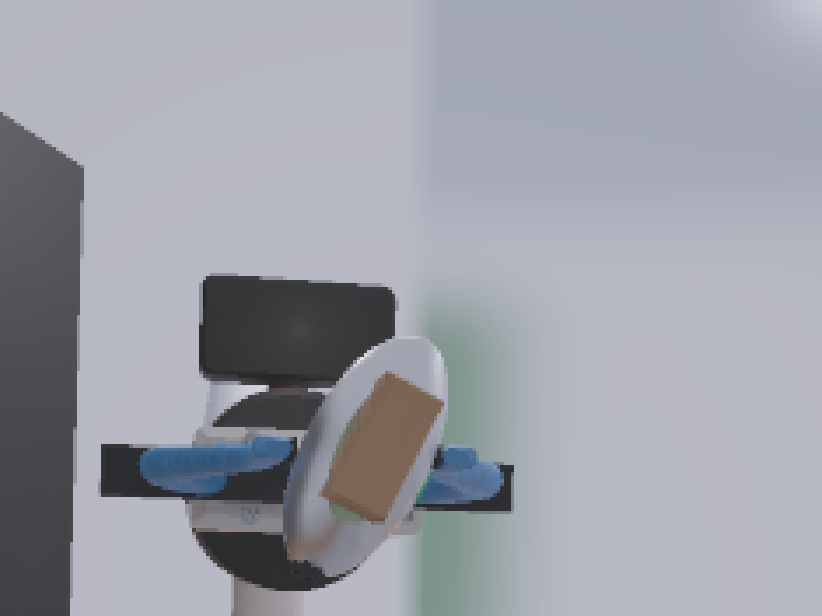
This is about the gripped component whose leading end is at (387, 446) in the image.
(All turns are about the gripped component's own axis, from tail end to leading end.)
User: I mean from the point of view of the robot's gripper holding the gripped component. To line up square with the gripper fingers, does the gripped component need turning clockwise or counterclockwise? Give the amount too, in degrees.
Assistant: Clockwise, 25.2°
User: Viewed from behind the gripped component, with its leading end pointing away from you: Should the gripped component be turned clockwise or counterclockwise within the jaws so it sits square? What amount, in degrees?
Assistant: Clockwise, 25.2°
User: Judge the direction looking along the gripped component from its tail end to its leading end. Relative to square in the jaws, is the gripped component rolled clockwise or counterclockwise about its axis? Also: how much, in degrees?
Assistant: Counterclockwise, 25.2°
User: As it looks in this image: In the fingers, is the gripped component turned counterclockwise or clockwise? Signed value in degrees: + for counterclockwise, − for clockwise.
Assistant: -25.2
